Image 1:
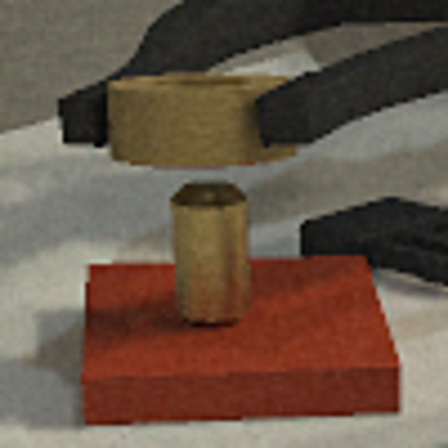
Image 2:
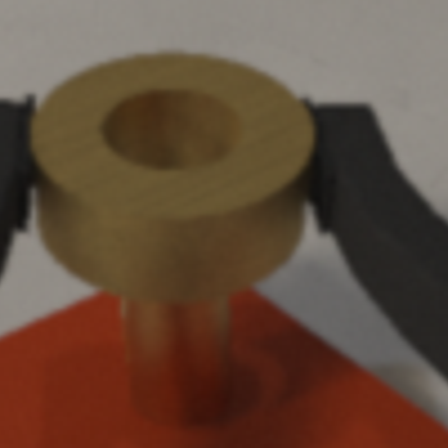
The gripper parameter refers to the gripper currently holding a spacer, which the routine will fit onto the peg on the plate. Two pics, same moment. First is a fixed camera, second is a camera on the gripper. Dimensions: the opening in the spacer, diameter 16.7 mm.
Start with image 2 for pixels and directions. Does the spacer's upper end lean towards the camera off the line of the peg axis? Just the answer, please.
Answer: Yes
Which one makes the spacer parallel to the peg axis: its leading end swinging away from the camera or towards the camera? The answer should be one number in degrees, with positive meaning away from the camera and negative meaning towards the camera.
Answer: -6
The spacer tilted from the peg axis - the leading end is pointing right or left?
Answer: Left
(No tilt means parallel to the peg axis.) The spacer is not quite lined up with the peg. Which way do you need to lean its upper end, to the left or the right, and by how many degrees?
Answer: To the left, 4°
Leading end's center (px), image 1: (204, 155)
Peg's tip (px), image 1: (208, 187)
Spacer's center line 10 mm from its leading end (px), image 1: (202, 98)
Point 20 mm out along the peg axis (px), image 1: (204, 76)
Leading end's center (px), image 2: (171, 212)
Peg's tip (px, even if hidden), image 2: (172, 254)
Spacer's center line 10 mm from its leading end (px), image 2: (171, 147)
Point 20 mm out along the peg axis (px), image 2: (162, 116)
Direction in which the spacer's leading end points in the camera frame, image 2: [0.05, 0.86, 0.51]
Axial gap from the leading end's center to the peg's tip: 5.9 mm
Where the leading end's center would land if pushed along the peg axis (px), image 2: (173, 251)
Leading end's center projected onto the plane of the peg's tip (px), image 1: (205, 188)
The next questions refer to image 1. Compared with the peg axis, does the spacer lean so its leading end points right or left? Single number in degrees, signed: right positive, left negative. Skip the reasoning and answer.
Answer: 0
